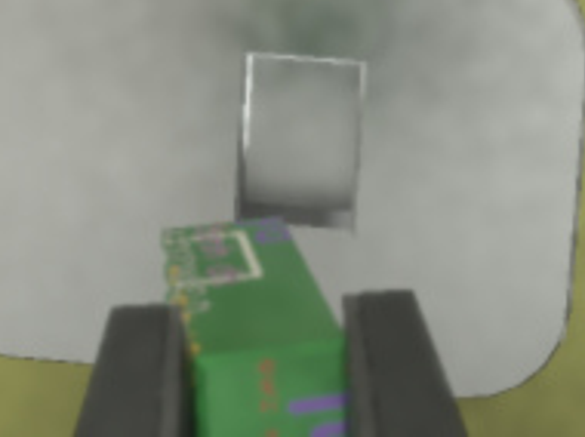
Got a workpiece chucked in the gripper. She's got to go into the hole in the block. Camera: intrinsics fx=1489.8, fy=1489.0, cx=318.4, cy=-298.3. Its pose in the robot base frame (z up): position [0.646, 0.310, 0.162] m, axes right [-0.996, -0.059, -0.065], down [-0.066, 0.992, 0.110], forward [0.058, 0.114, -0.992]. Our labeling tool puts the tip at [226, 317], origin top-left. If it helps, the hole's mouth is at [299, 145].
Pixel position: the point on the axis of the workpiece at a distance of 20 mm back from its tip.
[261, 421]
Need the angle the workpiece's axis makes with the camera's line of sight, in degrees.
21°
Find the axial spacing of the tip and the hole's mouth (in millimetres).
25.2 mm
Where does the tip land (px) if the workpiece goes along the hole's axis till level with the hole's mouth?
[257, 187]
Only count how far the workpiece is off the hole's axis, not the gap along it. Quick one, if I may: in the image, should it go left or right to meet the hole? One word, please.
right
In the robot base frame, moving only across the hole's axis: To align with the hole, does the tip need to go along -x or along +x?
-x
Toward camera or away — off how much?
5.3 mm away from the camera.
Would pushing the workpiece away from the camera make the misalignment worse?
Yes
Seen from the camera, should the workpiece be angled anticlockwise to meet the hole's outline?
No
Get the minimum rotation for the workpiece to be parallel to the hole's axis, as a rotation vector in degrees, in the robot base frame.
[-9, 14, 0]
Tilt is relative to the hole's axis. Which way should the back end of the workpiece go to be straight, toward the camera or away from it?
Away from the camera, by 11°.
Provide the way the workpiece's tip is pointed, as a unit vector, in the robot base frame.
[0.24, 0.16, -0.96]
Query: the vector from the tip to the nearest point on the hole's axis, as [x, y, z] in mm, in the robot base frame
[-3.9, -4.8, 0.0]
